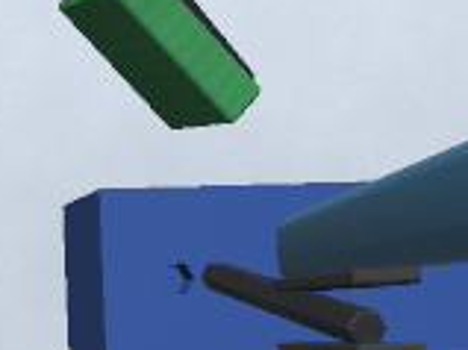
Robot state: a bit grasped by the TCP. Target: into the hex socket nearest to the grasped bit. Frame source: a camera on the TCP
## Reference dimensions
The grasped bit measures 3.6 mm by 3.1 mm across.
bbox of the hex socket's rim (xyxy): [161, 263, 194, 294]
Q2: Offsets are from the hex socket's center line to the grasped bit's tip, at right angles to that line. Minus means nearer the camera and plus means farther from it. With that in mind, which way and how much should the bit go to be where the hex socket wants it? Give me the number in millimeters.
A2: -2 mm
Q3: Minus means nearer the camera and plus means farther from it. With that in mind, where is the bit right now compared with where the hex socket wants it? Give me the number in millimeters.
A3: +2 mm
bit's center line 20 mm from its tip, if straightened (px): [277, 267]
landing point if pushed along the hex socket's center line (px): [193, 278]
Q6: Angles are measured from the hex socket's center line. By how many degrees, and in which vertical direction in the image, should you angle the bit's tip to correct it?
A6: 9° down
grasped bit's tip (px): [214, 275]
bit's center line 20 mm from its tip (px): [276, 297]
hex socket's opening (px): [177, 278]
